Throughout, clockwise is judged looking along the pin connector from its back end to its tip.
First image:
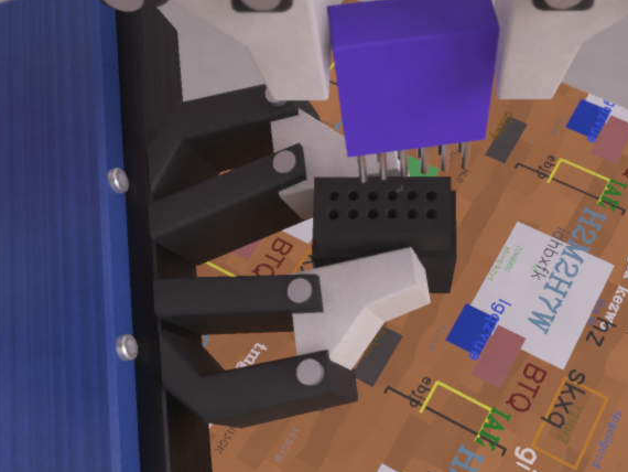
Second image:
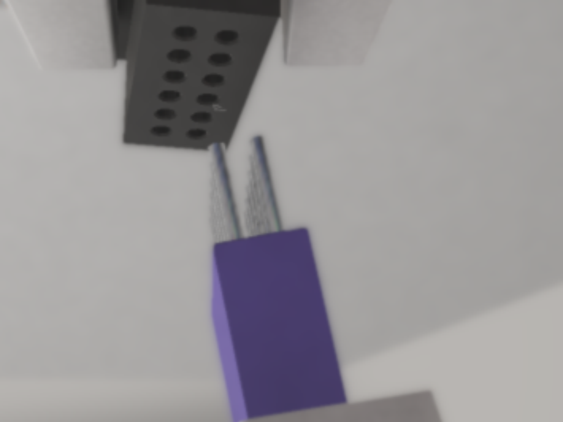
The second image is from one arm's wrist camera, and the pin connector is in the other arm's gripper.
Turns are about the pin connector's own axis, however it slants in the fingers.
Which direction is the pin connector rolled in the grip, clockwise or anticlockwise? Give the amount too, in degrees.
9° anticlockwise
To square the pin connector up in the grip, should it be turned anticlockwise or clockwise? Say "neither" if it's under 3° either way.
clockwise
